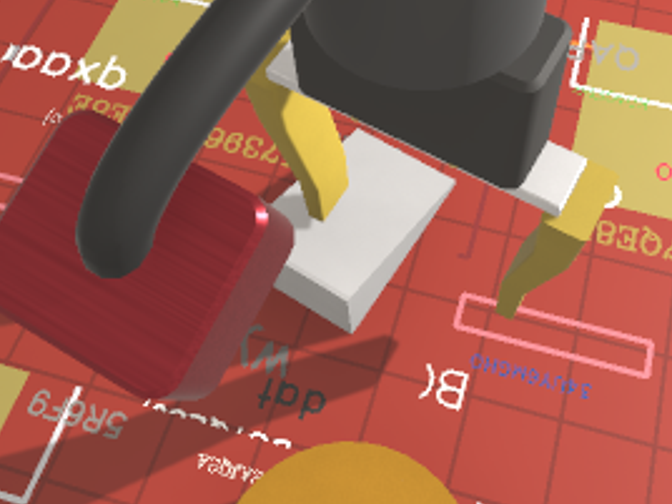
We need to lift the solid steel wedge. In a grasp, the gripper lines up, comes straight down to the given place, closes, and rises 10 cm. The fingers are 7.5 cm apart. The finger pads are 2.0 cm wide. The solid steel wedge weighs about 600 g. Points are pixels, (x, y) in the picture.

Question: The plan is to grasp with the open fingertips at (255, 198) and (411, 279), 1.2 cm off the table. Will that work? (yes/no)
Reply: yes
